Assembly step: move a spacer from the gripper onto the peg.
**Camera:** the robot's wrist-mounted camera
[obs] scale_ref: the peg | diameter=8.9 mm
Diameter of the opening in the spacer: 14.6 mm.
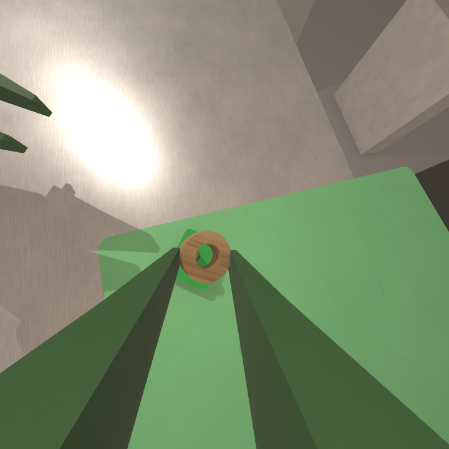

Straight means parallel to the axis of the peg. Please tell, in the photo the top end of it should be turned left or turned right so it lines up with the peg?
left

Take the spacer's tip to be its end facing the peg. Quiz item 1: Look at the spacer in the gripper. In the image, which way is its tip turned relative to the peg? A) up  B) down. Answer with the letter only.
A

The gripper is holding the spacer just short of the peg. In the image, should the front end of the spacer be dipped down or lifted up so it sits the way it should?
down

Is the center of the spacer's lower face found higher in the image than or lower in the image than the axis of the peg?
lower

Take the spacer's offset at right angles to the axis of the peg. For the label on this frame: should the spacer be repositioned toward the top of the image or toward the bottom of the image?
Top

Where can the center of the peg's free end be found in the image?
(194, 254)

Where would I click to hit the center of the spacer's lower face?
(201, 254)

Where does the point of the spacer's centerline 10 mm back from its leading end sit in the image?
(206, 256)

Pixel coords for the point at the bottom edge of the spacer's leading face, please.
(200, 278)

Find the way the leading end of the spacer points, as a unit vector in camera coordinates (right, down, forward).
[-0.42, 0.10, 0.90]

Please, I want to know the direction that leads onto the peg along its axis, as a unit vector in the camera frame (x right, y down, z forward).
[-0.13, 0.24, 0.96]

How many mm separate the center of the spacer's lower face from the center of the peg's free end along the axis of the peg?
Hard to tell when looking along the axis: roughly 22 to 37 mm. A look from the side would help.

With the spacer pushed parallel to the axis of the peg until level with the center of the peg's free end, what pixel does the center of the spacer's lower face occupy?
(202, 257)
